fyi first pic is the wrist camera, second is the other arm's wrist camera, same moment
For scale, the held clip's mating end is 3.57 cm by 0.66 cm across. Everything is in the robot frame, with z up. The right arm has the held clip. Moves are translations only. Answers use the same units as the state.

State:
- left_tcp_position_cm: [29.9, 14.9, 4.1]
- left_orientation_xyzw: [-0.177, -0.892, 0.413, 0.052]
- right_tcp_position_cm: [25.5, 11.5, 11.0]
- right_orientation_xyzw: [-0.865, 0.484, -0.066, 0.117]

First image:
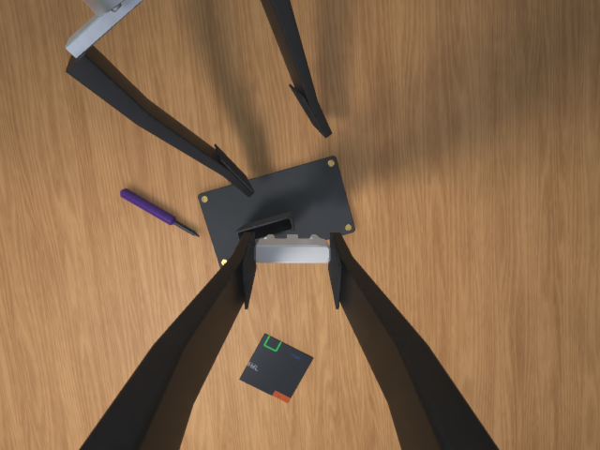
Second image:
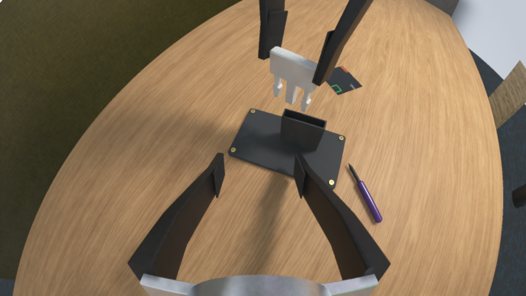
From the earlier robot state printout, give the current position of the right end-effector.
[25.5, 11.5, 11.0]
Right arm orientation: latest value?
[-0.865, 0.484, -0.066, 0.117]
